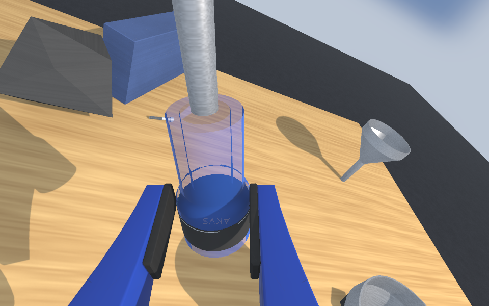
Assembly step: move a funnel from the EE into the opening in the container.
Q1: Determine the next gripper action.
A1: Move the funnel 1.8 mm farther from the camera. Then slide it straight in.
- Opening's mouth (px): (205, 110)
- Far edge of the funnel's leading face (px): (203, 102)
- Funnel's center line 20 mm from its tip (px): (194, 18)
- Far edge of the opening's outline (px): (203, 99)
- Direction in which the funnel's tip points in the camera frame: [0.00, 0.78, 0.62]
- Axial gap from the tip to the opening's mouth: 1.5 mm
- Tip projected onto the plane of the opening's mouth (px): (205, 114)
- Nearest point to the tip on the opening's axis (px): (204, 105)
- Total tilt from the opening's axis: 0°
